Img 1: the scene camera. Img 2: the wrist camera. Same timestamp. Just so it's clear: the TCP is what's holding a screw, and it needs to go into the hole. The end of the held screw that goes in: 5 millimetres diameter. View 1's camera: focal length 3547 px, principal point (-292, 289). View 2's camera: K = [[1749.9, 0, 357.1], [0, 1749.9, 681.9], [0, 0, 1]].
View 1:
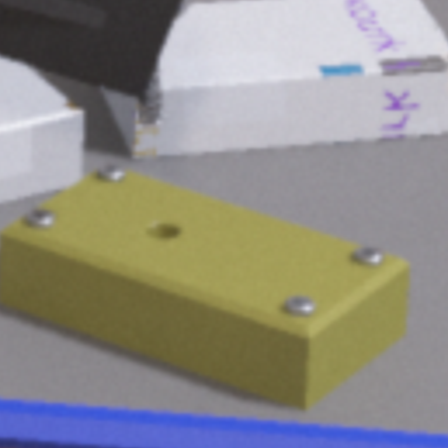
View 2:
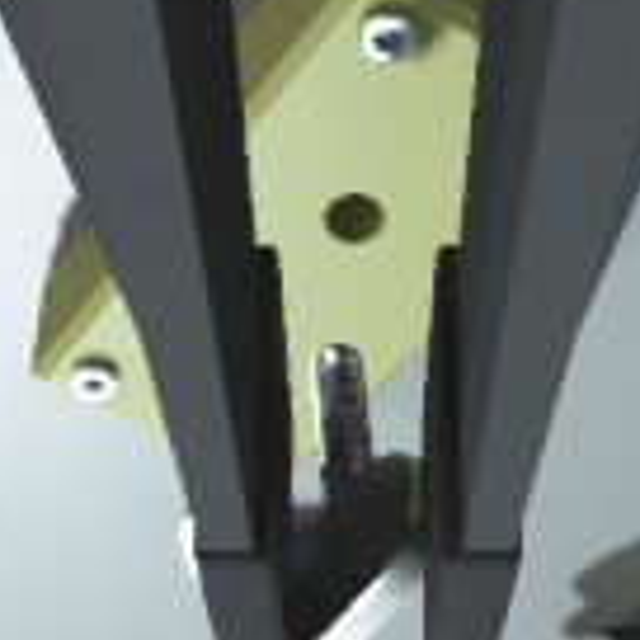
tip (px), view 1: (151, 121)
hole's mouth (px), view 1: (162, 230)
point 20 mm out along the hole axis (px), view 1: (165, 132)
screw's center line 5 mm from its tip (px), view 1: (149, 95)
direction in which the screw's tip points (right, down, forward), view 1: [0.14, 0.90, 0.41]
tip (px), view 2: (336, 362)
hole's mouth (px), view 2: (355, 219)
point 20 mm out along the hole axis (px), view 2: (354, 358)
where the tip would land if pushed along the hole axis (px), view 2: (338, 199)
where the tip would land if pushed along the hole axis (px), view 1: (148, 234)
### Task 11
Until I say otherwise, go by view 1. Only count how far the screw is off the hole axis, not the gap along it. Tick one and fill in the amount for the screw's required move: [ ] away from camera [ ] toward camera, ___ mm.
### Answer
Away from camera, 1.8 mm
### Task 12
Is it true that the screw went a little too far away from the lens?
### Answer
No
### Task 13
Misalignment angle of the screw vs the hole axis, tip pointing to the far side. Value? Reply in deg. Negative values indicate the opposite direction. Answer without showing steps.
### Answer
-4
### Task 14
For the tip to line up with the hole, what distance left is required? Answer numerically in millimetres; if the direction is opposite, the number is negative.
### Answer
-2.5
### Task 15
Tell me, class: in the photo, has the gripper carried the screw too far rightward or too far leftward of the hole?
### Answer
It has carried it too far leftward.
